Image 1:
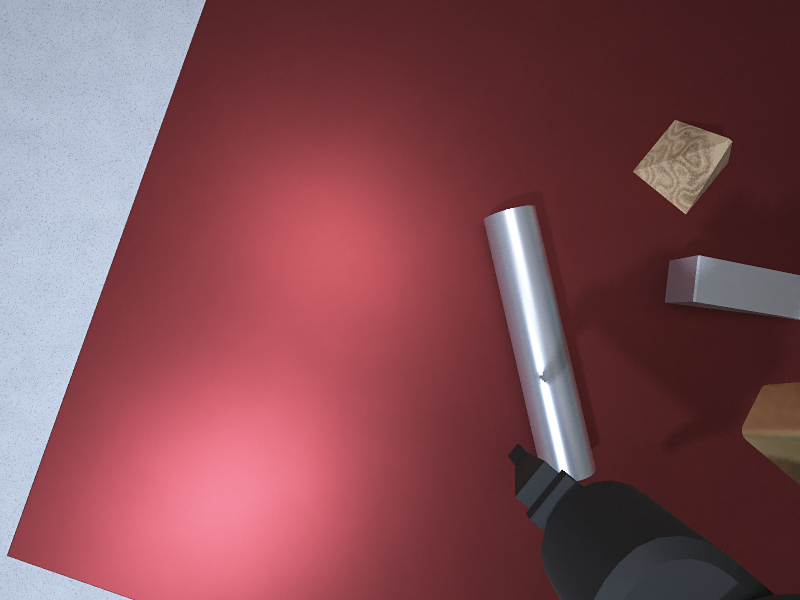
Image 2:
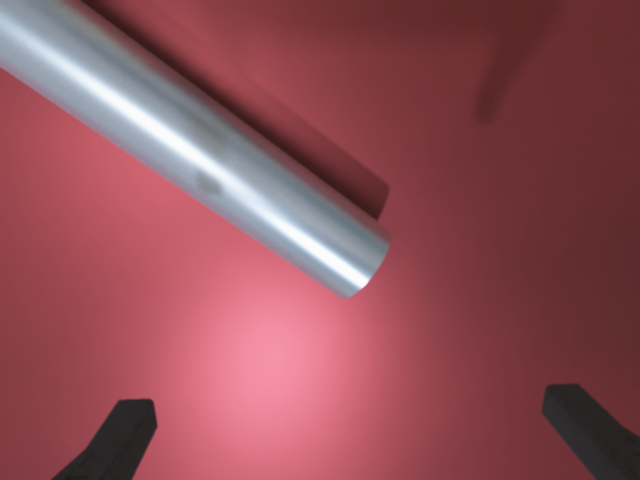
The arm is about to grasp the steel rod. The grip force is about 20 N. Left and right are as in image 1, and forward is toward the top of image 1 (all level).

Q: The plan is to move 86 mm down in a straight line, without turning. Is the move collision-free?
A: Yes
